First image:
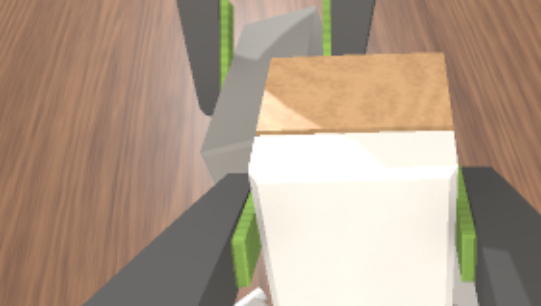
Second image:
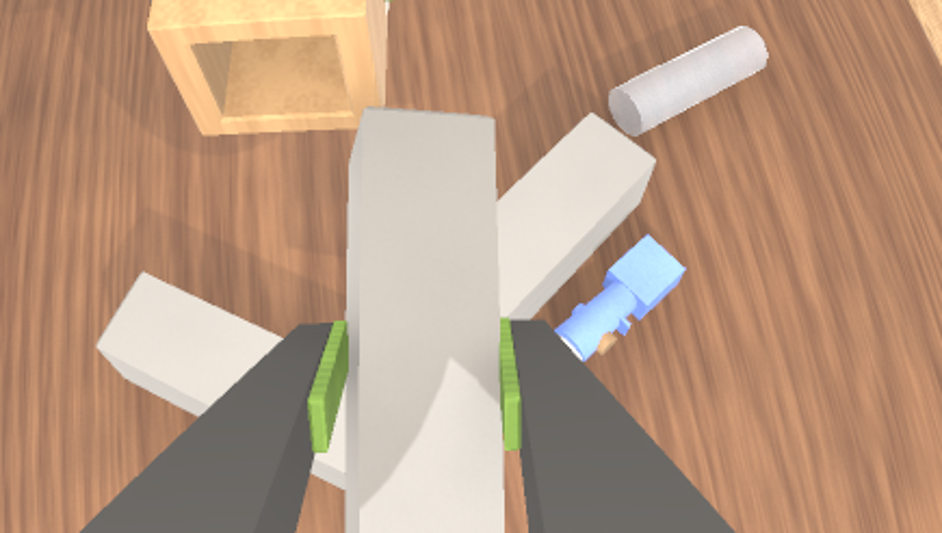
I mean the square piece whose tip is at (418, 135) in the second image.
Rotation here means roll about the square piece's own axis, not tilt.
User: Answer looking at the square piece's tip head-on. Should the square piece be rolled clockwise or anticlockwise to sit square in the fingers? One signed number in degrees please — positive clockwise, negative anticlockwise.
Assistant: 13
